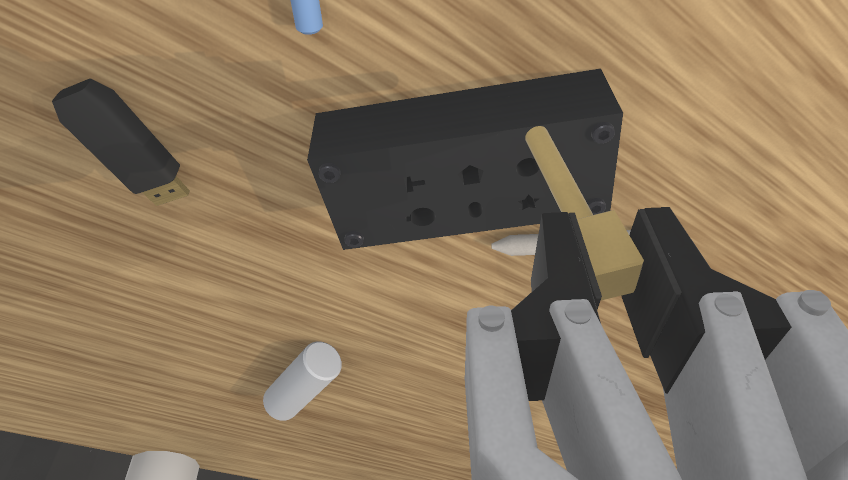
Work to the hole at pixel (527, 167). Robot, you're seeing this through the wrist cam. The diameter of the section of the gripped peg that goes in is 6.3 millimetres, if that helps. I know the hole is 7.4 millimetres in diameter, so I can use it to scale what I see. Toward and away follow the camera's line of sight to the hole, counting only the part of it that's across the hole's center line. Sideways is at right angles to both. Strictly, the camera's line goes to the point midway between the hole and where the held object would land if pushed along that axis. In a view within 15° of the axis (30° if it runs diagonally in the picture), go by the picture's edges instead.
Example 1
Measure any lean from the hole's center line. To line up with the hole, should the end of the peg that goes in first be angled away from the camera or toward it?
away

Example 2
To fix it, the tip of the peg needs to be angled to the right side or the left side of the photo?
It needs to be angled to the right side.

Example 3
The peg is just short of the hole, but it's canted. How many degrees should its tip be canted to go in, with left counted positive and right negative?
-8°

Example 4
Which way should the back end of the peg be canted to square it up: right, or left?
It should be canted left.

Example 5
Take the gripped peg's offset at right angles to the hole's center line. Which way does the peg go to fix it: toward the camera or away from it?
Away from the camera, 18 mm.

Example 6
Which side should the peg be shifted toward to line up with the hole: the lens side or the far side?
the far side

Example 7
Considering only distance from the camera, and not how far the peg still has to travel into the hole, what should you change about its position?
Move it farther from the camera

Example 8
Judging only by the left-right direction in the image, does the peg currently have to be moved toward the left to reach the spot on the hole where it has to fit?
Yes
